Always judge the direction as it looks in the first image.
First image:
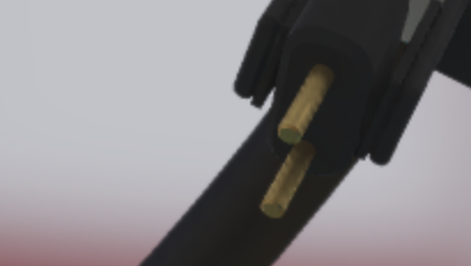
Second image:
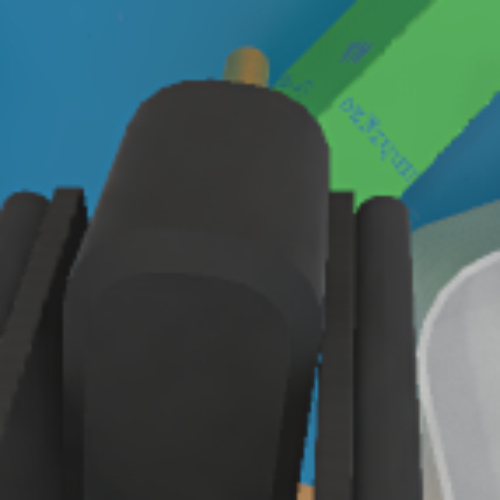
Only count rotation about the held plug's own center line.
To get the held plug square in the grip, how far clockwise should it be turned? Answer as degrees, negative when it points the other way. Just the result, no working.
7.1
